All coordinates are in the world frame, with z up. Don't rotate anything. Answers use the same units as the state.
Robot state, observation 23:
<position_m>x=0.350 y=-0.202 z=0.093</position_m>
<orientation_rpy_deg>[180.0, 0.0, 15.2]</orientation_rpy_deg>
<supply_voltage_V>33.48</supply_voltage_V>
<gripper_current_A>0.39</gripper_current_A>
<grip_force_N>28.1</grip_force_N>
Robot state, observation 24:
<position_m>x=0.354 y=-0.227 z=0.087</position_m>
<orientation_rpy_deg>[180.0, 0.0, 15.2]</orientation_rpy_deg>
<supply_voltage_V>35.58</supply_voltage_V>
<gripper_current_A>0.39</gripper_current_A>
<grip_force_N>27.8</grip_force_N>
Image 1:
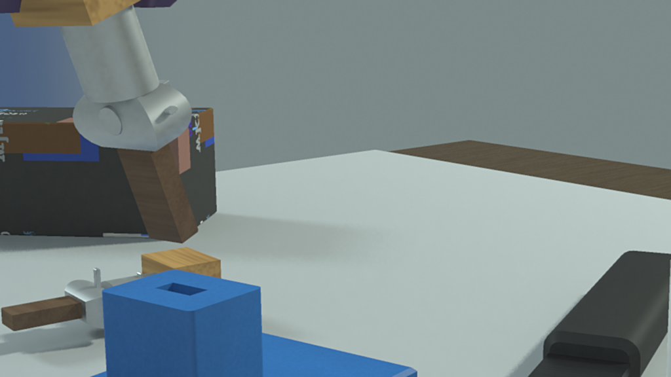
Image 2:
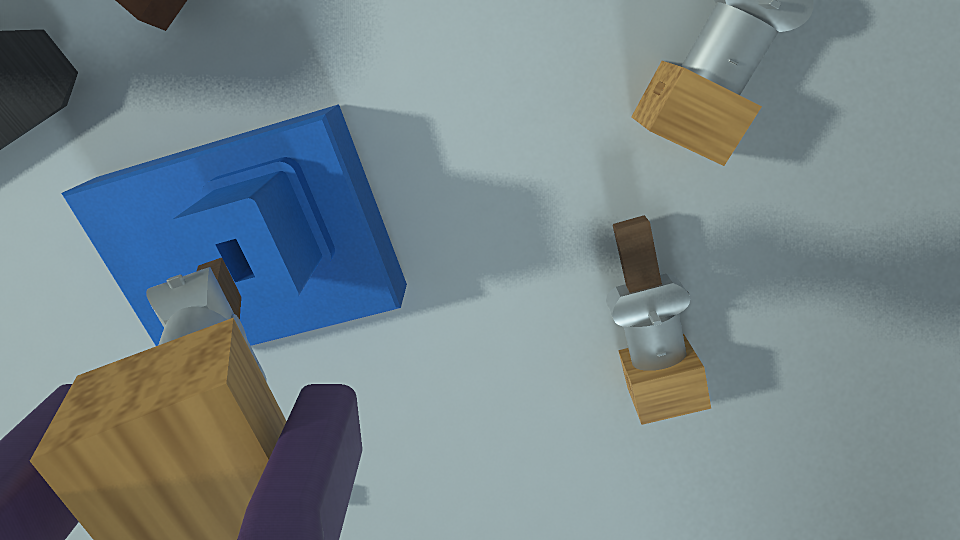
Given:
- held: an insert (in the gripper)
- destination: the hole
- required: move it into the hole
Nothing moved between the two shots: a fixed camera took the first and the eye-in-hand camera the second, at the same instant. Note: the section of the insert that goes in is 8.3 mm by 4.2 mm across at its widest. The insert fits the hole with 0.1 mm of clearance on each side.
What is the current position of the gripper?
x=0.354 y=-0.227 z=0.087
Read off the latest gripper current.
0.39 A
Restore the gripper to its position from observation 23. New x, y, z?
x=0.350 y=-0.202 z=0.093
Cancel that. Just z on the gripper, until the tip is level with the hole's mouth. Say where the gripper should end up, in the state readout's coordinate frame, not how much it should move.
x=0.354 y=-0.227 z=0.077
